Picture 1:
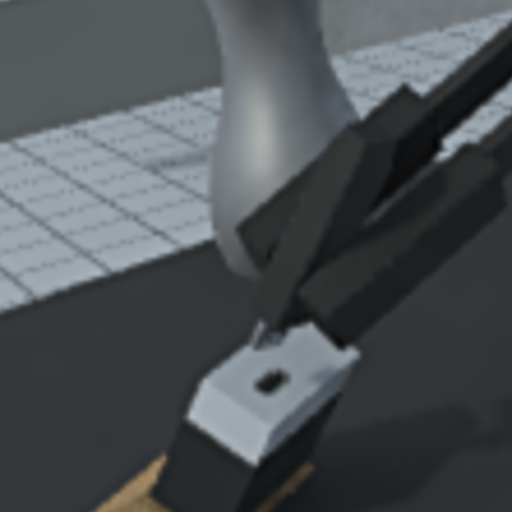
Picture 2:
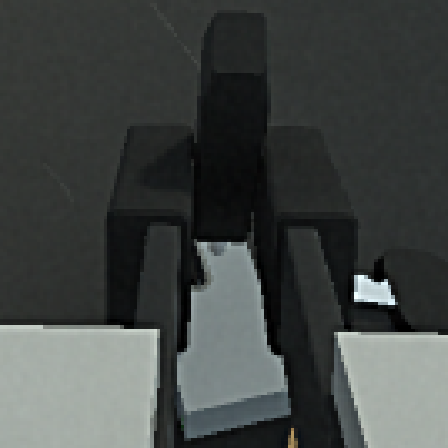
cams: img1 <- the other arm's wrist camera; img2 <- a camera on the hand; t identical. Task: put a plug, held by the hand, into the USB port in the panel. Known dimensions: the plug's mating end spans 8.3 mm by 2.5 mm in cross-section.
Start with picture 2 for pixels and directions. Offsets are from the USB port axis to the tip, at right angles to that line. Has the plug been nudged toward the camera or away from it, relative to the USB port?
Away from it
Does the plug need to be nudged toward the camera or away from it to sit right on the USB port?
Toward it
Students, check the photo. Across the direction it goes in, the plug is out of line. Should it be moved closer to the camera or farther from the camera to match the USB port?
Closer
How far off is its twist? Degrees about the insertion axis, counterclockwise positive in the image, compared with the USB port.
-16
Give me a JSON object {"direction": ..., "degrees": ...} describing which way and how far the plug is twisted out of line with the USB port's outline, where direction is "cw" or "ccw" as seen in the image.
{"direction": "cw", "degrees": 16}
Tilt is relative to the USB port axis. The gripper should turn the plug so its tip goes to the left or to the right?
So the tip goes to the right.
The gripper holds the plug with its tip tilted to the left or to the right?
The tip is tilted to the left.
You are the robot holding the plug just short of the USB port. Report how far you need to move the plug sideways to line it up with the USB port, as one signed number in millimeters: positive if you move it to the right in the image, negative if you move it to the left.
-3.7 mm
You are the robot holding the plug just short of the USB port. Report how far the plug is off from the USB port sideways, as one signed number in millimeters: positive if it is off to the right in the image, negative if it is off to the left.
+3.7 mm
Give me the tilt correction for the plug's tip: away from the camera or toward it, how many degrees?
Toward the camera, 4°
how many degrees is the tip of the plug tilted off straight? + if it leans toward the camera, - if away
-4°
